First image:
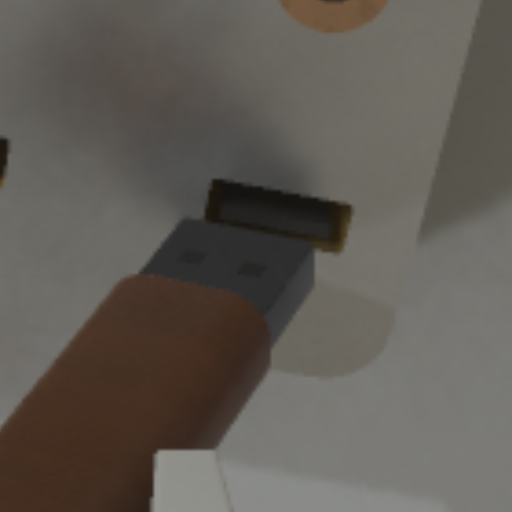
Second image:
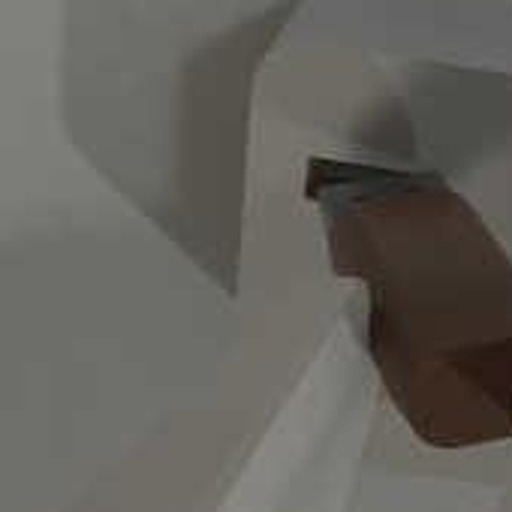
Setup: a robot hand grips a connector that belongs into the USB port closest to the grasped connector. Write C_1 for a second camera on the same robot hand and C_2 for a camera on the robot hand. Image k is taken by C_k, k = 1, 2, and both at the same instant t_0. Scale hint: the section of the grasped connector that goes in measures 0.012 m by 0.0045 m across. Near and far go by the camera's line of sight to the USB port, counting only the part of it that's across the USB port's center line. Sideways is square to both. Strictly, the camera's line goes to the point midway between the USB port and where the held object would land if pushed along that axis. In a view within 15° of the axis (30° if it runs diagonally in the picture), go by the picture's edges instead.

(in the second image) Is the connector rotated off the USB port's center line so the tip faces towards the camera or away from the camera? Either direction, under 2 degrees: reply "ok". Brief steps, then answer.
Tip at (380, 199)
30 mm back along its center line: (442, 307)
If it were straight, that would be at (317, 351)
The difference has a component of 73.8 px towards the camera
At about 10.03 px/mm, that's 73.8 / 10.03 = 7.4 mm
Its rear end leans asin(7.4 / 30) = 14° that way, so its tip points away from the camera
=> Away
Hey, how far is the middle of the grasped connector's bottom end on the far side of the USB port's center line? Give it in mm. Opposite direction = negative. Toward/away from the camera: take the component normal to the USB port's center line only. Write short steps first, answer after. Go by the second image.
The second image: tip at (380, 199), USB port at (366, 187)
The first image: tip at (249, 250), USB port at (277, 216)
Let g be the gap along the axis, d the offset away from the second image's camera, and s the offset to the right in the second image
s ≈ 1.7 mm
In the second image it looks 0.5 mm out along the axis: 0.47 g + 0.88 d - 0.01 s = 0.5
In the first image it looks 2.9 mm out along the axis: 0.45 g - 0.81 d - 0.38 s = 2.9
Solving: g = 4.6 mm, d = -1.8 mm
=> -1.8
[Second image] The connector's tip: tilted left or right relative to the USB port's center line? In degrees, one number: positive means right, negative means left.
-16
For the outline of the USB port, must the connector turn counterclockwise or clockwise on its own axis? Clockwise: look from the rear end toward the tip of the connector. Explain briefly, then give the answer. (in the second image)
Across its tip, its midline runs from (319, 208) to (440, 190)
Matched to the USB port, that would run from (319, 196) to (440, 201)
So it's rolled about 11° counterclockwise
=> Clockwise
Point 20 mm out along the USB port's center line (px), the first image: (274, 331)
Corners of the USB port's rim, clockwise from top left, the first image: (212, 177), (354, 205), (341, 255), (201, 228)
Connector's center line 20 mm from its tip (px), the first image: (152, 382)
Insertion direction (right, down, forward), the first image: [0.03, -0.51, 0.86]
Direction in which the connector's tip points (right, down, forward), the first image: [0.38, -0.56, 0.74]
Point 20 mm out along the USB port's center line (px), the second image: (326, 280)
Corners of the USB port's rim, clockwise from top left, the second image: (307, 155), (430, 176), (425, 218), (303, 198)
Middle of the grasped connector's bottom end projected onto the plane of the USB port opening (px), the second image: (388, 179)
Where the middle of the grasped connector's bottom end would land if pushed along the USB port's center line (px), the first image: (250, 225)
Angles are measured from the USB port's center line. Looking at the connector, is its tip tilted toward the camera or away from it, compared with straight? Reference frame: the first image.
toward
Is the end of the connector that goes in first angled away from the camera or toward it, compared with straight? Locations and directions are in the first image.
toward
